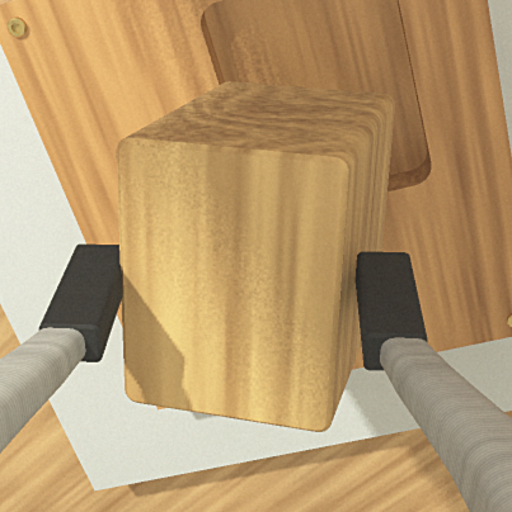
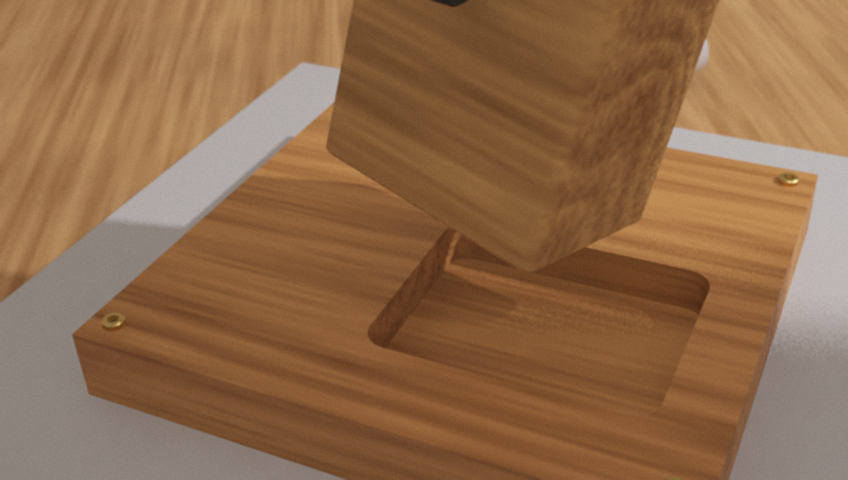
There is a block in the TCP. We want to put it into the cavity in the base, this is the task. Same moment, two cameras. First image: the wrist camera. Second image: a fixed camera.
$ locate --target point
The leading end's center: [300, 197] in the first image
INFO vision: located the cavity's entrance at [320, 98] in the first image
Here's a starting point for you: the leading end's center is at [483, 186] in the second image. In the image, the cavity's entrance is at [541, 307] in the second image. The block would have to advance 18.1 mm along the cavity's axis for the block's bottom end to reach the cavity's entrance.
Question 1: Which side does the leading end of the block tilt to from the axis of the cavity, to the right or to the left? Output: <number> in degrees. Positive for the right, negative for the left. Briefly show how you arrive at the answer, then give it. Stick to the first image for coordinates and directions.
Leading end at [300, 197]
50 mm back along its center line: [239, 275]
If it were straight, that would be at [300, 314]
The difference has a component of 59.4 px to the left
At about 5.6 px/mm, that's 59.4 / 5.6 = 10.6 mm
Its tail end leans asin(10.6 / 50) = 12° that way, so its leading end points to the right
So: 12
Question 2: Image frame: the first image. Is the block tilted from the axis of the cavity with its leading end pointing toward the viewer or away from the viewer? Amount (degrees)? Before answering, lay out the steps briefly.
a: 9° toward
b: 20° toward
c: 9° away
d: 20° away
Leading end at [300, 197]
50 mm back along its center line: [239, 275]
If it were straight, that would be at [300, 314]
The difference has a component of 35.7 px toward the viewer
At about 4.81 px/mm, that's 35.7 / 4.81 = 7.4 mm
Its tail end leans asin(7.4 / 50) = 9° that way, so its leading end points away from the viewer
So: c
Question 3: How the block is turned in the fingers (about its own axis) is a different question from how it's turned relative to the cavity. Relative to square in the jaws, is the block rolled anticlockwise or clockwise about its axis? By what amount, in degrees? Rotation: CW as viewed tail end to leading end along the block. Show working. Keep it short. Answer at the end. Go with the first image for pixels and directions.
Across its leading end, its midline runs from [222, 189] to [382, 206]
Square in the fingers, that would run from [222, 190] to [382, 204]
So it's rolled about 1° clockwise
So: clockwise, 1°
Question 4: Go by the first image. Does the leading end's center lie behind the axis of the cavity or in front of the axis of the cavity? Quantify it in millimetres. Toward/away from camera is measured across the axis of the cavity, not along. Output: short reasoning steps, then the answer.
The first image: leading end at [300, 197], cavity at [320, 98]
The second image: leading end at [483, 186], cavity at [541, 307]
Let g be the gap along the axis, d the offset away from the first image's camera, and s the offset to the right in the first image
s ≈ -5.0 mm
In the first image it looks 21.6 mm out along the axis: 0.32 g + 0.95 d + 0.03 s = 21.6
In the second image it looks 22.4 mm out along the axis: 0.79 g + 0.33 d - 0.52 s = 22.4
Solving: g = 18.0 mm, d = 16.8 mm
So: behind, 16.8 mm
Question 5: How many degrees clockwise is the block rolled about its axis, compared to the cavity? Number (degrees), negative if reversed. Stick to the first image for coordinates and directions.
16
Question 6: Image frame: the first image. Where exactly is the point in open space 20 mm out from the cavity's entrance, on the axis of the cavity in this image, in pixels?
[322, 128]
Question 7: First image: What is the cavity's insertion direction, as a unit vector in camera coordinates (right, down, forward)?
[0.04, -0.52, 0.85]
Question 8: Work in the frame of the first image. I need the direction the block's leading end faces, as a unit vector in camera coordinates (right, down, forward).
[0.25, -0.38, 0.89]
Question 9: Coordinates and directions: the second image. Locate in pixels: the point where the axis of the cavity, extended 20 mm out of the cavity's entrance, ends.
[544, 217]
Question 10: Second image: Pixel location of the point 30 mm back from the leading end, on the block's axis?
[524, 37]
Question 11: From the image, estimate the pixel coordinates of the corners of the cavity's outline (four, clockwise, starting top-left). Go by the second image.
[455, 218], [715, 275], [654, 422], [357, 340]
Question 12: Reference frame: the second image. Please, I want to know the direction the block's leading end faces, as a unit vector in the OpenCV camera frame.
[-0.21, 0.85, 0.49]
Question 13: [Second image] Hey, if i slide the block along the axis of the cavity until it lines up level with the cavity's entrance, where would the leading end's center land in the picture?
[484, 264]
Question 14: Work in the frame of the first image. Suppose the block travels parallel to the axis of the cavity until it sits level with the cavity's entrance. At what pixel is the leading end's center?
[301, 166]
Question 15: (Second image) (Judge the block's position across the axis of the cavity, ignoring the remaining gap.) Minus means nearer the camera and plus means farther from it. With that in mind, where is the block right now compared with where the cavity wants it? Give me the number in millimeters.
+13.6 mm
